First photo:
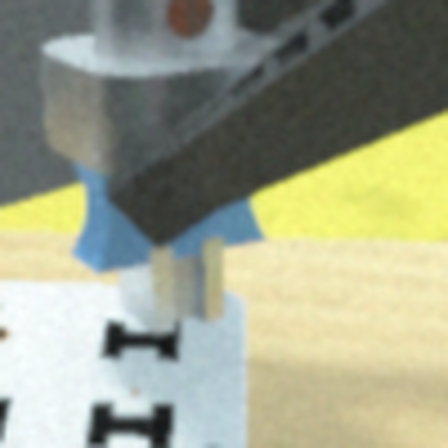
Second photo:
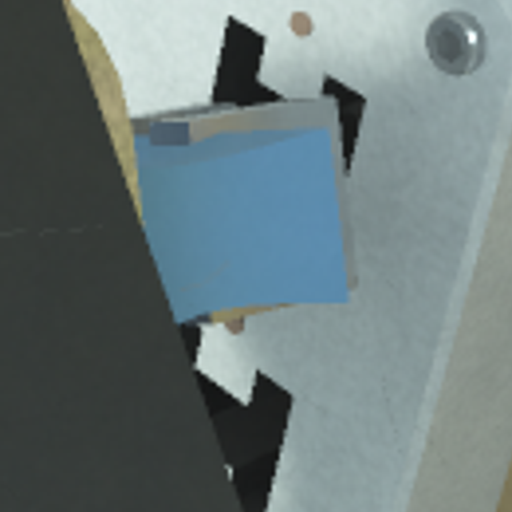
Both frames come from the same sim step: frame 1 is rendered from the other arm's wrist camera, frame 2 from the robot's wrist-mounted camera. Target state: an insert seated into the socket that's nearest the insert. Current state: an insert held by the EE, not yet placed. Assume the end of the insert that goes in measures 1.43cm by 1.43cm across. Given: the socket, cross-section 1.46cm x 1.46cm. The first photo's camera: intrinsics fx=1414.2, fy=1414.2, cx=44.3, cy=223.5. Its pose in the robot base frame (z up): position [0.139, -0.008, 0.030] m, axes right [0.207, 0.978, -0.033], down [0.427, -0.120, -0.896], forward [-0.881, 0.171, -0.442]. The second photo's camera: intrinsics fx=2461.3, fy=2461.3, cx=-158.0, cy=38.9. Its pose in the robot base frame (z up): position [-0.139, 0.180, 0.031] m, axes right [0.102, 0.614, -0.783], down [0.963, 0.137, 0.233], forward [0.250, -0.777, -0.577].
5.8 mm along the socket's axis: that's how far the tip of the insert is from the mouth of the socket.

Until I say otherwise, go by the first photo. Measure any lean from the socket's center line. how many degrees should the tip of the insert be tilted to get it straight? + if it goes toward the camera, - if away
-8°
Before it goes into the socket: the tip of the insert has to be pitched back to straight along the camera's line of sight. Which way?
Away from the lens
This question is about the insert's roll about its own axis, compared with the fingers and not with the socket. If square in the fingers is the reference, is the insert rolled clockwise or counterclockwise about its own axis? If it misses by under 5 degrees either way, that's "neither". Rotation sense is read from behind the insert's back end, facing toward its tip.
counterclockwise
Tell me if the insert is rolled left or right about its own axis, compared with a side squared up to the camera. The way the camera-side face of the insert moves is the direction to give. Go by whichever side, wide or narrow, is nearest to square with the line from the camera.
right
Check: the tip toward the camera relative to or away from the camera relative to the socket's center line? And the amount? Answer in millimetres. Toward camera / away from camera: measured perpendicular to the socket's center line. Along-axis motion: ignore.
toward, 0.7 mm
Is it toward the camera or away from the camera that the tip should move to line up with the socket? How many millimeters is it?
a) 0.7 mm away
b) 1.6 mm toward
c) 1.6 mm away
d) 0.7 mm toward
a
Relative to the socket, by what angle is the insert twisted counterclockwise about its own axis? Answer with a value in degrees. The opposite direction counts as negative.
31
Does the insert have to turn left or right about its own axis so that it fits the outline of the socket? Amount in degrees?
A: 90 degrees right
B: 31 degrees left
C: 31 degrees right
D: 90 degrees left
B
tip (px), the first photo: [171, 314]
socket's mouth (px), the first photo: [141, 339]
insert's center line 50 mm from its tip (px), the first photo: [164, 45]
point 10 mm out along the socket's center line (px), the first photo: [140, 292]
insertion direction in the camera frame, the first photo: [0.03, 0.90, 0.44]
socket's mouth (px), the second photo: [277, 135]
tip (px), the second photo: [278, 193]
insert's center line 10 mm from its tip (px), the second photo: [186, 211]
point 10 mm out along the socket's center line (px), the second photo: [188, 168]
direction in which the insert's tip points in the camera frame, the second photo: [0.78, -0.10, 0.61]
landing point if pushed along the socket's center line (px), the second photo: [329, 173]
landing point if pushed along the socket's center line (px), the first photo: [171, 341]
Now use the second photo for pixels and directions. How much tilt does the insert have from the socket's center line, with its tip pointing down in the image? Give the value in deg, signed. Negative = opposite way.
7
